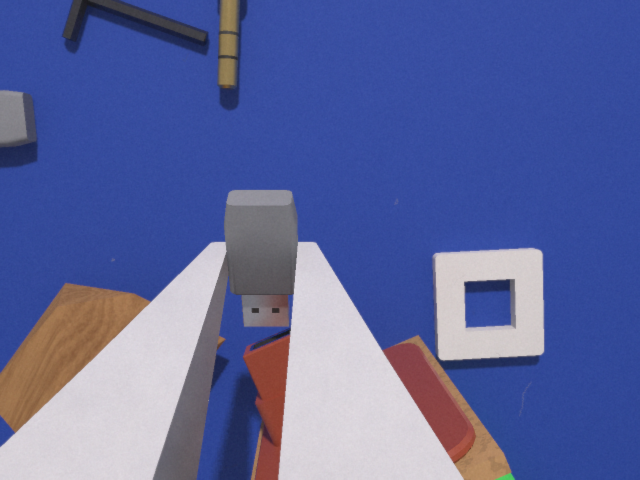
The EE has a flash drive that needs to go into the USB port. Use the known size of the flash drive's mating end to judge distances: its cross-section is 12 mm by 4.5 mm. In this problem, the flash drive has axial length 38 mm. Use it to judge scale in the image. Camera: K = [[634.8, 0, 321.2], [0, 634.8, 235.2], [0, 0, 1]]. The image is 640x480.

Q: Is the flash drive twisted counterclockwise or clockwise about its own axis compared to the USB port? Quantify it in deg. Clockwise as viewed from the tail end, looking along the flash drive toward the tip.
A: clockwise, 7.2°

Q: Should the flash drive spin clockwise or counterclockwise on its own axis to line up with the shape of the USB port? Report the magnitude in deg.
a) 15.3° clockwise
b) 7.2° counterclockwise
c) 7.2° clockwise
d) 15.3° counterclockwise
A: b

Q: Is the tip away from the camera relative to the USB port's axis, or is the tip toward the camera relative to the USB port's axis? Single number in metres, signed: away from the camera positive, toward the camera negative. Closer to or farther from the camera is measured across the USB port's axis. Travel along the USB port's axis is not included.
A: 0.0000

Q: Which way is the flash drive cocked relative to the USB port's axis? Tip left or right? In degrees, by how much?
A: left, 15.7°

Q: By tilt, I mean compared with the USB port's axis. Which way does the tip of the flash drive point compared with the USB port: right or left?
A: Left

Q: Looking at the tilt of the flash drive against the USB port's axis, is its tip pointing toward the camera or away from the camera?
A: away

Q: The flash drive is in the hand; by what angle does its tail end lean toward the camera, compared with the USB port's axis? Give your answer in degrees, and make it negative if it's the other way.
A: 31.7
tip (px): x=267, y=321
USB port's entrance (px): x=274, y=338
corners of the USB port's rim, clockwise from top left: x=254, y=344, x=295, y=327, x=295, y=331, x=252, y=349
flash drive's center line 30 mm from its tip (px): x=261, y=226
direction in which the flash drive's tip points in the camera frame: [0.00, 0.84, 0.54]
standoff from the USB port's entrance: 0.0049 m
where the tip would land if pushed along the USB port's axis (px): x=274, y=338
